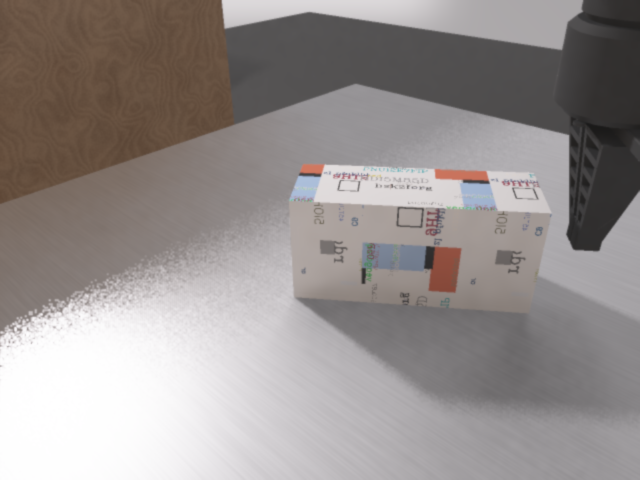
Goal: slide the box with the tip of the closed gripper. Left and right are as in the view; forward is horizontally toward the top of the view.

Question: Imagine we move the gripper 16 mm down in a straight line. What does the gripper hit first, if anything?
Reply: Nothing
